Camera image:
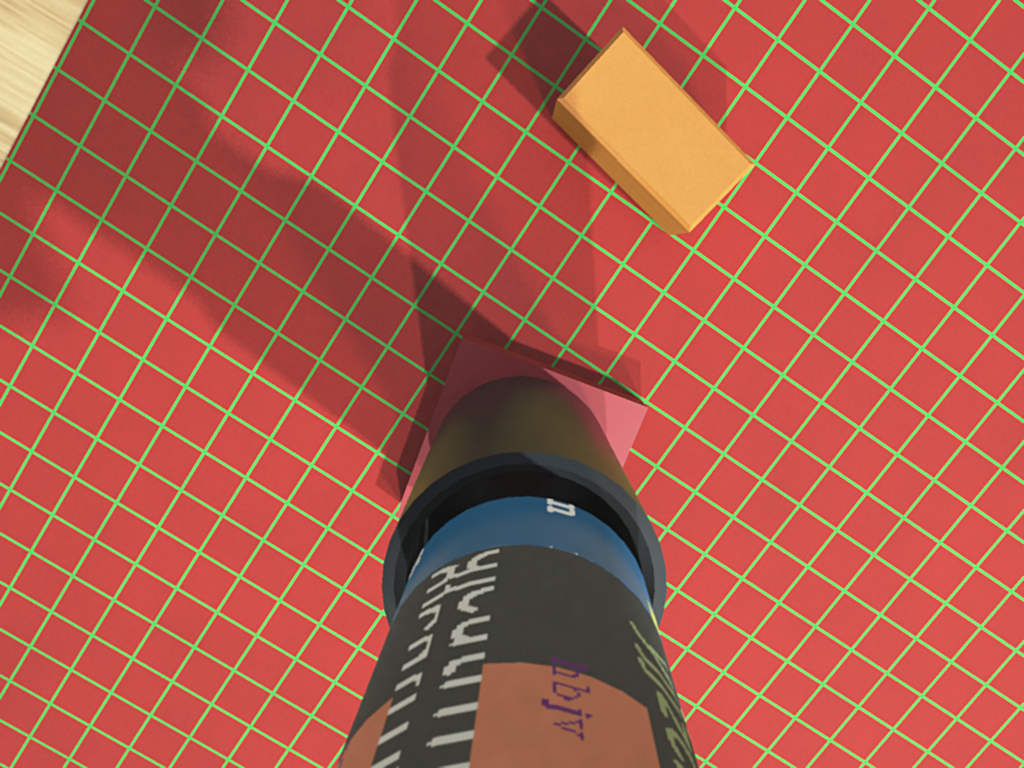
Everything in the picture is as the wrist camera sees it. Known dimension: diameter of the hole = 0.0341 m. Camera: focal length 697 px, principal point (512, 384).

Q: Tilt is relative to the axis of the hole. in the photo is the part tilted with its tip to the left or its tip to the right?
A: right

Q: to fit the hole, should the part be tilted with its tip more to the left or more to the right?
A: left

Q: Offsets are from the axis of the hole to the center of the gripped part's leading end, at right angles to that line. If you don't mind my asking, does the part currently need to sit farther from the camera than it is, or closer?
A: closer

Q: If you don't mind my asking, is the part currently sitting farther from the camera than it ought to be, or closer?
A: farther

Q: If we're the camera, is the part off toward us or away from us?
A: away from us

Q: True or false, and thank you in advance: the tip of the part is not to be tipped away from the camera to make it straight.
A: False

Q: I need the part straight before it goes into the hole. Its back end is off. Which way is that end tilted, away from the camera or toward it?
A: Away from the camera.
